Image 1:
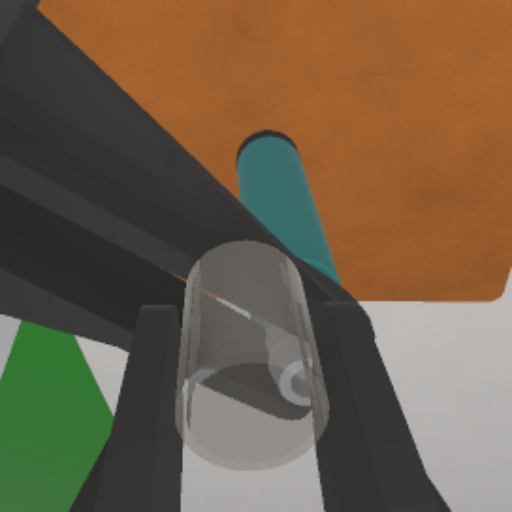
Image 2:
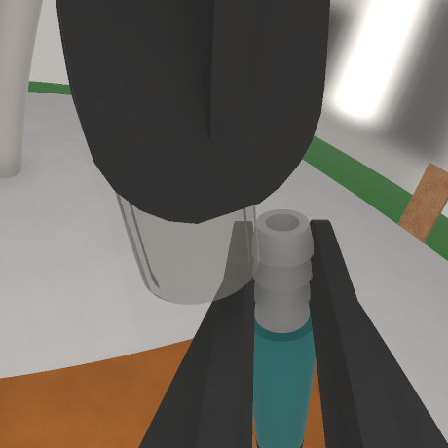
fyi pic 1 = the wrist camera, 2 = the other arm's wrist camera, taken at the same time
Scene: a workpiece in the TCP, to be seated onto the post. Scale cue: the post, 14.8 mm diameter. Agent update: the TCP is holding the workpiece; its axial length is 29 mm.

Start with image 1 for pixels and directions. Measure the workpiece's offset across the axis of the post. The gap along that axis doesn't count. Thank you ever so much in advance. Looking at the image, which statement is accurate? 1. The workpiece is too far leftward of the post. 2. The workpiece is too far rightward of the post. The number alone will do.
1
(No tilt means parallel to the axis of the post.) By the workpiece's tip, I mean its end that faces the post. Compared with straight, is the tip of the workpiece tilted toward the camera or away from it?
The tip is tilted 2° away from the camera.
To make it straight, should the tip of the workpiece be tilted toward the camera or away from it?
The tip should be tilted 2° toward the camera.
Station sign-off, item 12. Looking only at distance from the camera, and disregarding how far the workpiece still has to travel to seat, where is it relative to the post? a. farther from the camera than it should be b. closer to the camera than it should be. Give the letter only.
b
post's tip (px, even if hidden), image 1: (310, 382)
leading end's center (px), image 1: (244, 292)
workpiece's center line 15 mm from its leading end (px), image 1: (247, 347)
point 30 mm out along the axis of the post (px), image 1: (332, 506)
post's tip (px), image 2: (282, 222)
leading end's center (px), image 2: (199, 262)
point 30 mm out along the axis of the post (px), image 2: (282, 81)
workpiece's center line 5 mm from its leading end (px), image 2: (194, 235)
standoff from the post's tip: 7.5 mm
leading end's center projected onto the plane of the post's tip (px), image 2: (206, 298)
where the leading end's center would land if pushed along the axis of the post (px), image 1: (242, 269)
